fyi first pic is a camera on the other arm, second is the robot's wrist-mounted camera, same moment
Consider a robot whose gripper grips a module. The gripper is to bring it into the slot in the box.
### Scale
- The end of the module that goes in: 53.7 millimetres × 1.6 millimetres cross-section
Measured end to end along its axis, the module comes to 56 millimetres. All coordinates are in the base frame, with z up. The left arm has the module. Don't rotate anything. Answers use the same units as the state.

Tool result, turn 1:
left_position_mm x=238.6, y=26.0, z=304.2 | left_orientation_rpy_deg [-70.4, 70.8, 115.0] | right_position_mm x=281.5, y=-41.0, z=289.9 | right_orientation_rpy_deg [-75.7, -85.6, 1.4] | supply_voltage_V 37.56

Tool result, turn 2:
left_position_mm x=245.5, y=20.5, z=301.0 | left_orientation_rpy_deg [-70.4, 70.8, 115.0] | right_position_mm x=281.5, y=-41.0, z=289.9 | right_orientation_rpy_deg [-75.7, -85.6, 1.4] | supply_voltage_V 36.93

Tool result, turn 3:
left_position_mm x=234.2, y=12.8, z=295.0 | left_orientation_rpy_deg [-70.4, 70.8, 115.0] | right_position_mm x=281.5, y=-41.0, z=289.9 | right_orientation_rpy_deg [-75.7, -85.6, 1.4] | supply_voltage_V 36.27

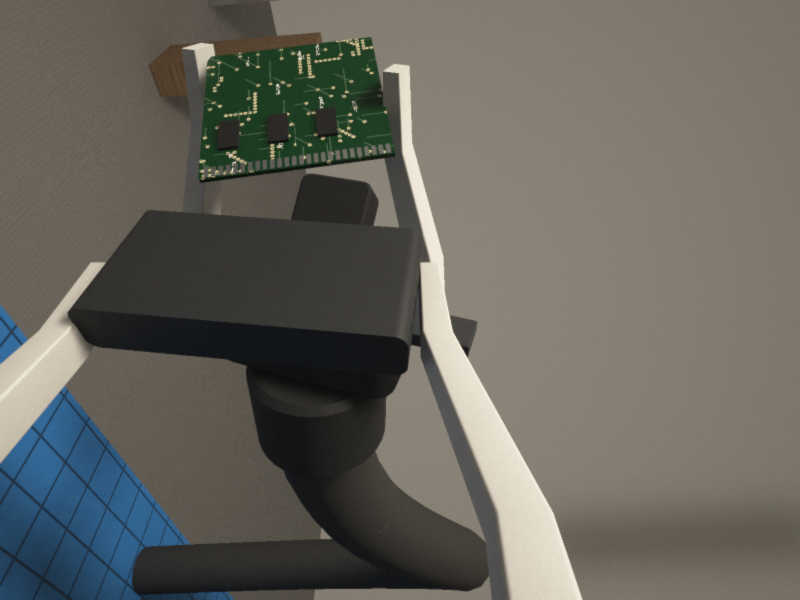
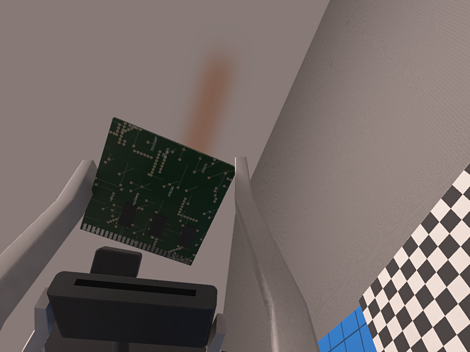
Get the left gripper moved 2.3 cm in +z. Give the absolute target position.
x=234.2, y=12.8, z=318.0
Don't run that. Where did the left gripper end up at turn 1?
x=238.6, y=26.0, z=304.2
